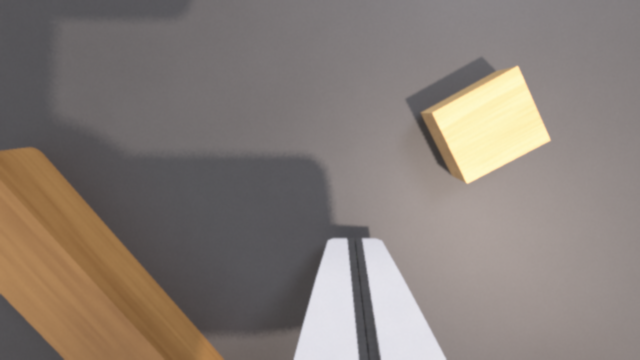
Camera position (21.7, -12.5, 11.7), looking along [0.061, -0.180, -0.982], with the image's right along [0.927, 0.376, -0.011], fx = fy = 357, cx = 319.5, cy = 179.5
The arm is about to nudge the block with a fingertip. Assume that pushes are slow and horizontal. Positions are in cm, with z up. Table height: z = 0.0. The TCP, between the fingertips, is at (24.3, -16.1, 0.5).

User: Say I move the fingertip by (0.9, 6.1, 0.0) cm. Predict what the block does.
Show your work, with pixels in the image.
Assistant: The push goes from (354, 243) to (461, 78).
In the image, it goes mostly up.
The center of mass is at (482, 125).
The push's line passes left of the center of mass.
Pushing up, left of the center of mass, turns it clockwise.
Answer: It slides, and turns clockwise by about 40° (seen from above).
